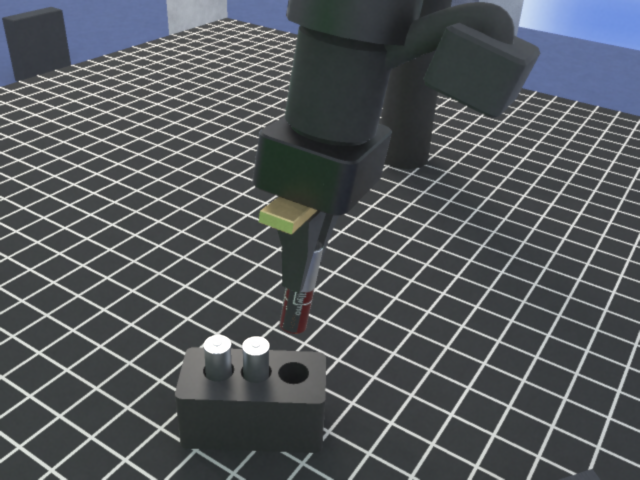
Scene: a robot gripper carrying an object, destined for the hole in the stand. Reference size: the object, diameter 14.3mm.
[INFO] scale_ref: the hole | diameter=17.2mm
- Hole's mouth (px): (293, 372)
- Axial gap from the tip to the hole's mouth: 37 mm

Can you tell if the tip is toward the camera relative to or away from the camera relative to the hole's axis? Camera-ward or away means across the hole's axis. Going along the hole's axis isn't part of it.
Toward

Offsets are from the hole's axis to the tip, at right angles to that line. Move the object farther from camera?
Yes
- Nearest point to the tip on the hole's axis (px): (295, 322)

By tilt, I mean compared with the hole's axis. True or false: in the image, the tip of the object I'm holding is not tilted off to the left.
False
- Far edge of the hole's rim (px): (293, 361)
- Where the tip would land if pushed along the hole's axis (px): (291, 376)
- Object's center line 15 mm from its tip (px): (297, 302)
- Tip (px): (292, 325)
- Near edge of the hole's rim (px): (293, 384)

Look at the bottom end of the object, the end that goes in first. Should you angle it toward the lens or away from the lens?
away

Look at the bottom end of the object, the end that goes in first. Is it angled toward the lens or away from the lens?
toward
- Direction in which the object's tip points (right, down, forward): [-0.18, 0.86, 0.48]
